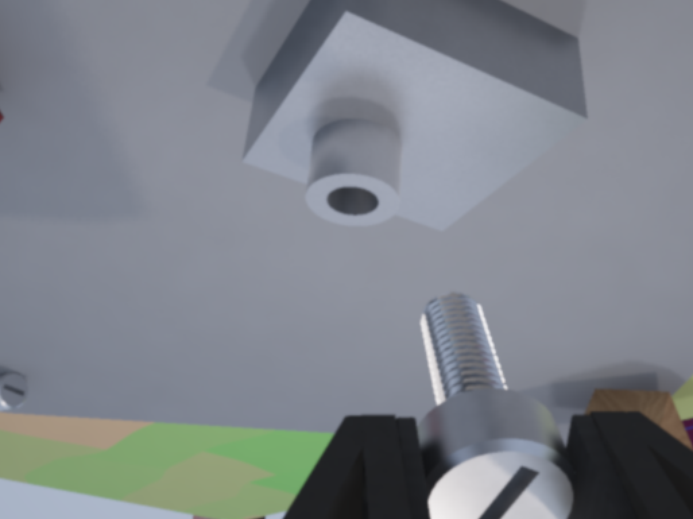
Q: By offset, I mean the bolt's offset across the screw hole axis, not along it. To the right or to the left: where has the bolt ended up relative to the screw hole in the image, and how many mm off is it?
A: To the right, 15.4 mm
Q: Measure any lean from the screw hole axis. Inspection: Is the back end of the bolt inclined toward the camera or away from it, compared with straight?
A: The back end is inclined 31° toward the camera.
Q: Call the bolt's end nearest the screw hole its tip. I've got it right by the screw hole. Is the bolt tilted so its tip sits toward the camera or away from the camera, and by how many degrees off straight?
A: Tip away from the camera, 31°
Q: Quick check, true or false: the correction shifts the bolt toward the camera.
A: False
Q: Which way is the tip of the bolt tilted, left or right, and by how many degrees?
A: Left, 6 degrees
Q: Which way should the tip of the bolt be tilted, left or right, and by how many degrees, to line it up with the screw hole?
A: Right, 6 degrees
